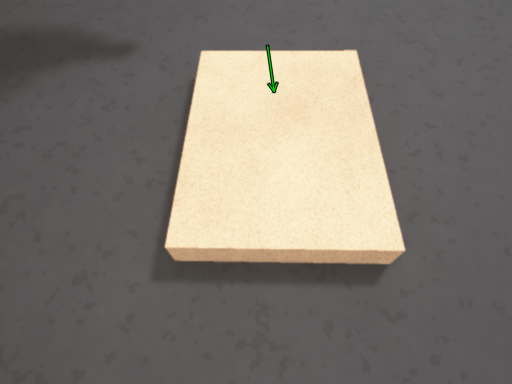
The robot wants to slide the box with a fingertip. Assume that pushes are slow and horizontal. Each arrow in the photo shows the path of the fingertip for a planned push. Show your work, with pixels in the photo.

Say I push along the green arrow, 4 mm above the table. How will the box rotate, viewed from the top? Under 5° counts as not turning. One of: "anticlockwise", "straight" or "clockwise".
Center of mass: (279, 139)
Path: (267, 46) to (274, 91)
Looking along the push, its line passes 2 mm left of the center of mass.
That leaves almost no lever to turn it.
Answer: straight
